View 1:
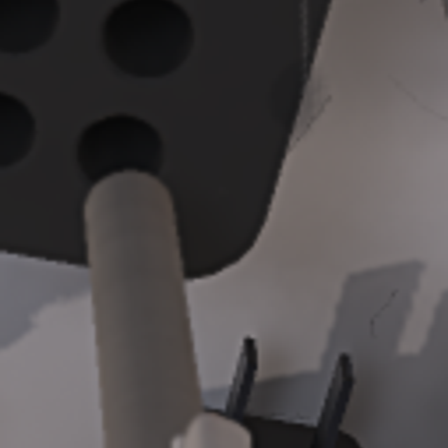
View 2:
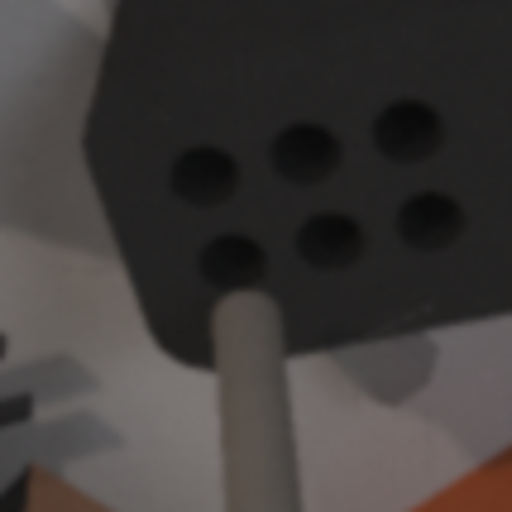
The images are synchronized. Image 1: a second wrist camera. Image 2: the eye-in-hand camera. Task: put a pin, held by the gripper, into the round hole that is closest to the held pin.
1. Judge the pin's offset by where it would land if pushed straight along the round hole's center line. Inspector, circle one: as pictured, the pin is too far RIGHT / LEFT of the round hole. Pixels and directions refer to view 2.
Right

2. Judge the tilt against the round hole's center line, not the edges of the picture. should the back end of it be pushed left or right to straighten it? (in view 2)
left

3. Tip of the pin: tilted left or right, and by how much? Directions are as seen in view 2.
Left by 4°

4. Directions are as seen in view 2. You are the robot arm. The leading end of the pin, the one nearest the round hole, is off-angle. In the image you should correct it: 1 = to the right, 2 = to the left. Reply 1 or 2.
1

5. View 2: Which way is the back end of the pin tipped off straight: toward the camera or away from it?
The back end is tipped away from the camera.
